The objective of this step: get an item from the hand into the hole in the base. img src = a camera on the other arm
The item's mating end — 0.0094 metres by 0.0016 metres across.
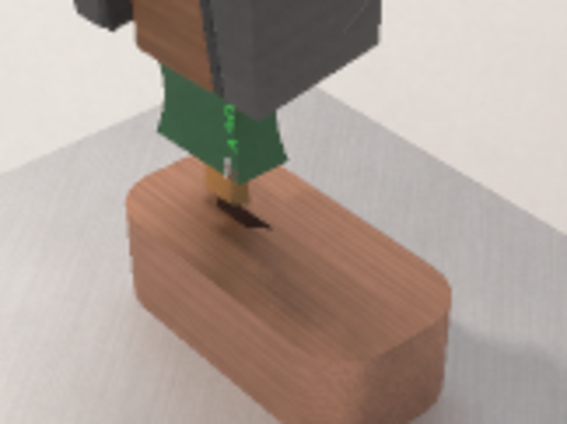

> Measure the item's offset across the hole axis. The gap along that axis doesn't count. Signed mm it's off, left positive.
2 mm

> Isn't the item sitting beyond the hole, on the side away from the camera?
Yes

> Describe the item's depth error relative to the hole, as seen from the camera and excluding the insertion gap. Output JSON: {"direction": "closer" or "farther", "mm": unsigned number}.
{"direction": "farther", "mm": 4}
